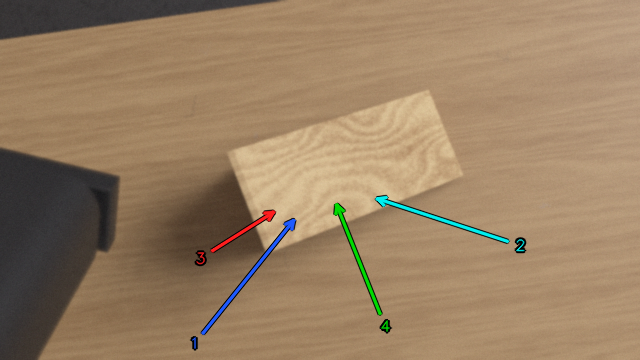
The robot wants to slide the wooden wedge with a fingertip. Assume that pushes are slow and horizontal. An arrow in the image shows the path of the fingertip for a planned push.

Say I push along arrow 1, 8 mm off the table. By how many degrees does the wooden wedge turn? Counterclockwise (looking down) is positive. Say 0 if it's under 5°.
0
